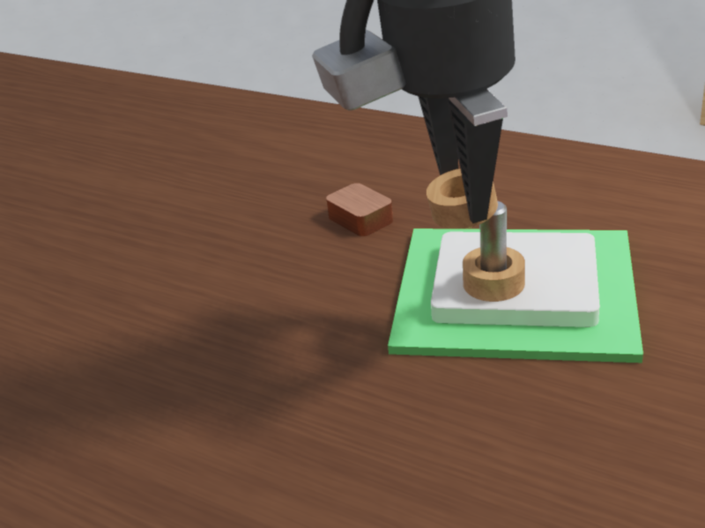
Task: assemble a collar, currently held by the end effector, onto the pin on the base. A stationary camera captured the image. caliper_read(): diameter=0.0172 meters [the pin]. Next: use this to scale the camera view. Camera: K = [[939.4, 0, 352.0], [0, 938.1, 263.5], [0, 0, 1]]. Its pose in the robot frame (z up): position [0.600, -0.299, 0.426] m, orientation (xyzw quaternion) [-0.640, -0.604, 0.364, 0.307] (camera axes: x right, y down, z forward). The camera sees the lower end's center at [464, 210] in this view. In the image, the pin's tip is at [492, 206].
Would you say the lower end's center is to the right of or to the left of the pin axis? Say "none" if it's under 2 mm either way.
Left
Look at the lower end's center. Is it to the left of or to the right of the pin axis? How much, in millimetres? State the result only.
17.3 mm left
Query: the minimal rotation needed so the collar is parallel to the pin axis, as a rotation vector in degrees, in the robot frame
[-10, -2, 0]
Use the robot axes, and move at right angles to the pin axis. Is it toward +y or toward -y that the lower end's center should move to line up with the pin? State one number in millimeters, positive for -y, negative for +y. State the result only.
-18.7
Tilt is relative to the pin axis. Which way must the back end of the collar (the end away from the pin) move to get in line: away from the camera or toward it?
Away from the camera
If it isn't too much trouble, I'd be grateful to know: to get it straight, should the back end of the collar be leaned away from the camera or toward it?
Away
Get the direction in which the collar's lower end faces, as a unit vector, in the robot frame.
[-0.03, 0.17, -0.99]
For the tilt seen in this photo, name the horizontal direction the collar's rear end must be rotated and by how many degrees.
Right, 9.3°
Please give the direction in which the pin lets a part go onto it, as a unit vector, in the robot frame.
[0.00, 0.00, -1.00]
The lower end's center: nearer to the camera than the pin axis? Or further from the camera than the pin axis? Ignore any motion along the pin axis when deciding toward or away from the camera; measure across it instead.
Nearer
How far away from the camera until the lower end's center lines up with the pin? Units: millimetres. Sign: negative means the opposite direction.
14.2
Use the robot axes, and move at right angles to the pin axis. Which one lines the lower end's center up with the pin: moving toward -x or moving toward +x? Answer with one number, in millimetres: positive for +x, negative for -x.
-12.3
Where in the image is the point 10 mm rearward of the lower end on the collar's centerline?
[461, 196]
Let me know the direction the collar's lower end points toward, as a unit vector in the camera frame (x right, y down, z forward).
[0.26, 0.79, 0.56]
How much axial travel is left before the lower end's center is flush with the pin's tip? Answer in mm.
6.1 mm
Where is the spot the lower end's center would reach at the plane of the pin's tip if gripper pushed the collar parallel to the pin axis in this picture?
[465, 218]
